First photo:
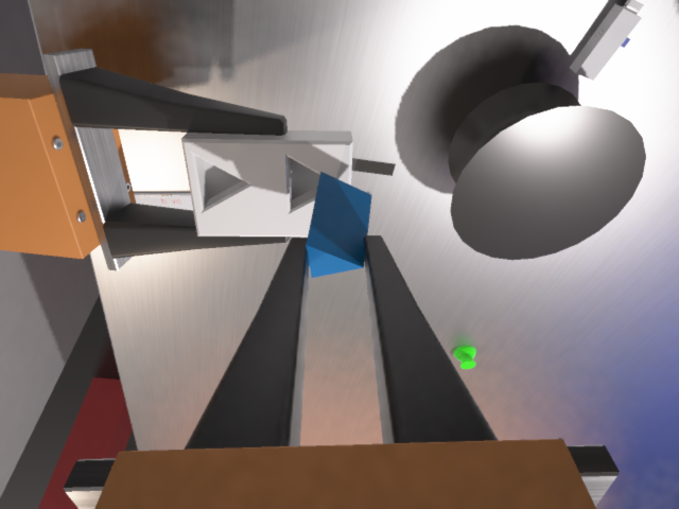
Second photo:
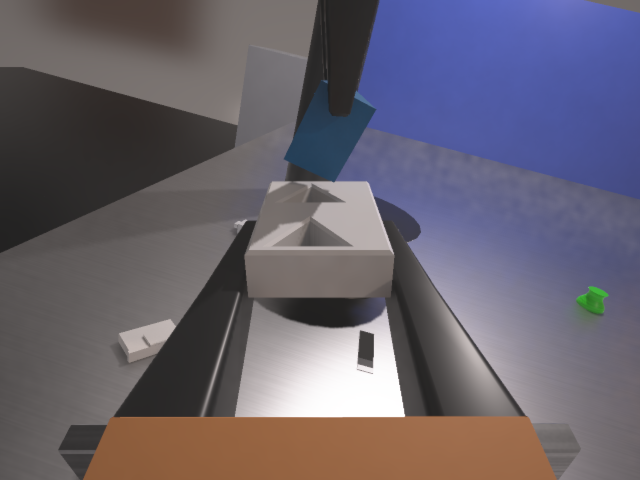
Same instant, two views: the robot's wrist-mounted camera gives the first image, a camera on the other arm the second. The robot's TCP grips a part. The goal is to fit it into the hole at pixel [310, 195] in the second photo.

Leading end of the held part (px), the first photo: [339, 192]
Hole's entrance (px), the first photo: [305, 185]
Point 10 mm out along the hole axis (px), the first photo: [304, 194]
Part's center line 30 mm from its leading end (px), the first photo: [328, 254]
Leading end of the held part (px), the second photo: [309, 164]
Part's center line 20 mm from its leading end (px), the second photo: [331, 123]
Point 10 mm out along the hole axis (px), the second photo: [310, 171]
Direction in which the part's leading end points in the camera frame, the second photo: [-0.45, 0.74, 0.51]
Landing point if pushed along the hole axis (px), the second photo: [309, 184]
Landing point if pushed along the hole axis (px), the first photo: [338, 184]

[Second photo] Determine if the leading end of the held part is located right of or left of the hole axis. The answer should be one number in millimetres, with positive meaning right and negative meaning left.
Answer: 0

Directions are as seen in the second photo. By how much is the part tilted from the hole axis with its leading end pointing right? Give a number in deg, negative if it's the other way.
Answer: -26.4

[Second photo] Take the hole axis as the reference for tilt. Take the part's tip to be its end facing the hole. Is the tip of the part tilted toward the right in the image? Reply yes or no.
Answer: no

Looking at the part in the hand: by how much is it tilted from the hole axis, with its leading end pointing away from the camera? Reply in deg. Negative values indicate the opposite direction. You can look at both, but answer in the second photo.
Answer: 9.4

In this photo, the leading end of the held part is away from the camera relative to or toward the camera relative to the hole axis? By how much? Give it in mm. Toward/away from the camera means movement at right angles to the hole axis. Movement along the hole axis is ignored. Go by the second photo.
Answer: Away, 14 mm

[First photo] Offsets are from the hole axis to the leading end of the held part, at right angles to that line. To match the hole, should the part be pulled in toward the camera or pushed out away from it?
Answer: Pushed out

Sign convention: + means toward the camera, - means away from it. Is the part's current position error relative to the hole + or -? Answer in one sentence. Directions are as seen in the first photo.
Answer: The error is +.
